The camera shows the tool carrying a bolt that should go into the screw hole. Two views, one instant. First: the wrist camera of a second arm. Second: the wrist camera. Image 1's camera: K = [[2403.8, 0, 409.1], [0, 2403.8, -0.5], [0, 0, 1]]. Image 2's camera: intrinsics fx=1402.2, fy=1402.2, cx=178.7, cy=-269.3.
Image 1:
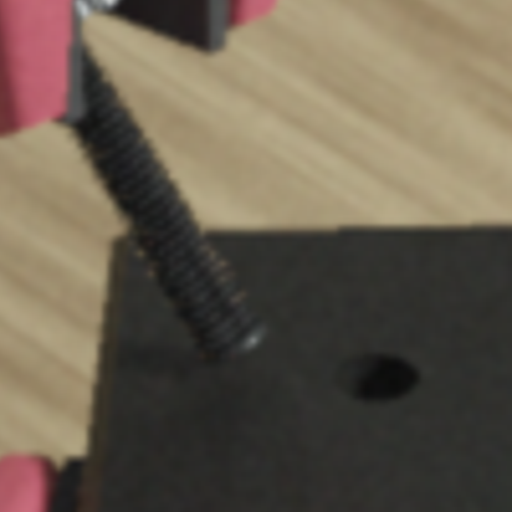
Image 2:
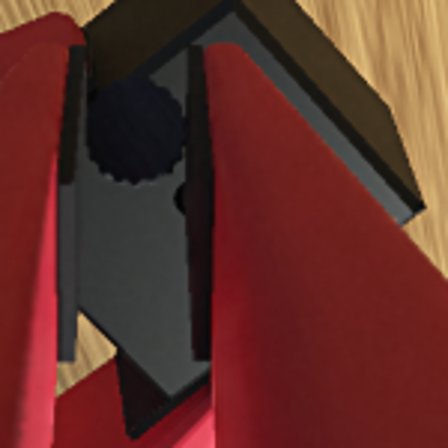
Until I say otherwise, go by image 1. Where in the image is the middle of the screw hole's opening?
(375, 377)
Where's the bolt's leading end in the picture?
(236, 348)
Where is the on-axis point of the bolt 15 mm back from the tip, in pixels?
(94, 111)
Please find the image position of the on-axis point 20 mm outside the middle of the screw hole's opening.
(376, 42)
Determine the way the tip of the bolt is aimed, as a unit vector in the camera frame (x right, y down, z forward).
[0.50, 0.86, 0.09]
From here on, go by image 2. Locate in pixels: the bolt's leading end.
(157, 153)
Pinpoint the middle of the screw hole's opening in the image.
(195, 198)
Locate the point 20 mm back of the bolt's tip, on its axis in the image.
(137, 133)
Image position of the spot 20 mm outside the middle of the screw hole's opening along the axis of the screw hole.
(203, 312)
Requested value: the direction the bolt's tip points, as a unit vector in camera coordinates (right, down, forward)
[0.08, 0.37, 0.93]
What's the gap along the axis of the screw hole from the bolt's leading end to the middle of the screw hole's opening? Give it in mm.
1.5 mm
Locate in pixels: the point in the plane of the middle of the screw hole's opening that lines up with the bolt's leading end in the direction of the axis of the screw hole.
(156, 145)
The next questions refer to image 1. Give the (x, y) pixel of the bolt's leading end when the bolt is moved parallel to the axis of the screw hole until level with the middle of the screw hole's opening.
(236, 372)
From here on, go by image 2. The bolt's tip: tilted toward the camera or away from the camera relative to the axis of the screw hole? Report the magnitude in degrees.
Away, 34.4 degrees
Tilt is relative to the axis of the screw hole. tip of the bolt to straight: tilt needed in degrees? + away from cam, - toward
-34.4°
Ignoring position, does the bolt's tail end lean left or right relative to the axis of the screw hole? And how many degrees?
Left, 4.3 degrees
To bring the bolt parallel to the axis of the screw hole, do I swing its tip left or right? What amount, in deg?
Left, 4.3 degrees
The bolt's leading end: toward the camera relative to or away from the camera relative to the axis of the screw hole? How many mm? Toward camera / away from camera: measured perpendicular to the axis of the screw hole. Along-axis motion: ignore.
Toward, 6.5 mm
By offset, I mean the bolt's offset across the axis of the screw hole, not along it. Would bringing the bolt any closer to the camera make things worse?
Yes
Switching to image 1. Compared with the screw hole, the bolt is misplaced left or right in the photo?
Left
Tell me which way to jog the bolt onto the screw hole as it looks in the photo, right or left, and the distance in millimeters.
Right, 7.6 millimeters
